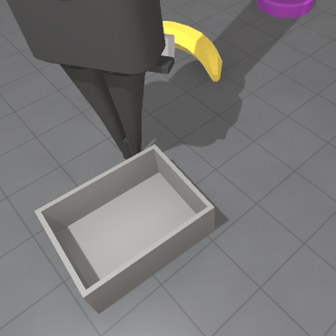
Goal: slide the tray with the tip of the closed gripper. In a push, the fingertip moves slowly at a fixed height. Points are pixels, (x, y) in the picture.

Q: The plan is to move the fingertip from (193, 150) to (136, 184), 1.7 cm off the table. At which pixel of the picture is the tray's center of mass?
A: (130, 224)

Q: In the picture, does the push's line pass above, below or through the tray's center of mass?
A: Above it

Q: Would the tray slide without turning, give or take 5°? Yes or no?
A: No
